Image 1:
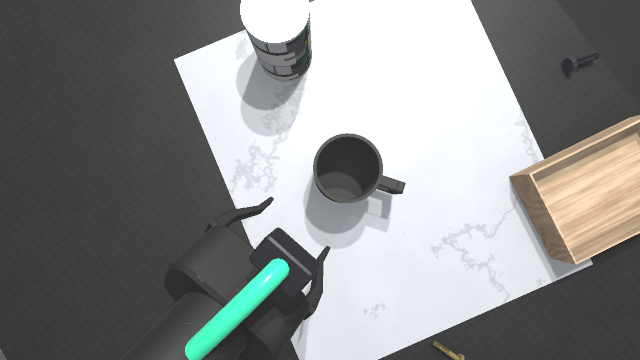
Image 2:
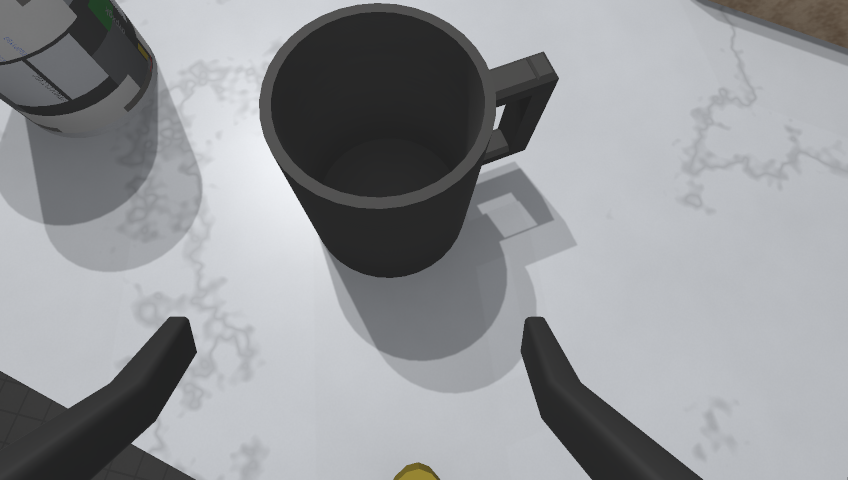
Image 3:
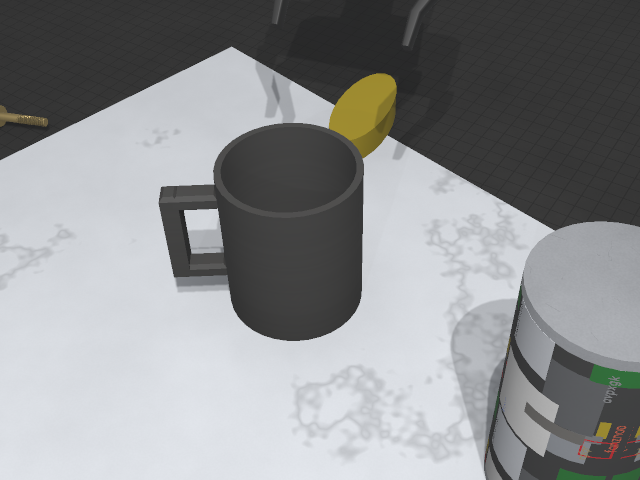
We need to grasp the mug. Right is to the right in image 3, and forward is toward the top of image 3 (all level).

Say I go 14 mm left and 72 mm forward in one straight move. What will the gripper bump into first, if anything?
Nothing
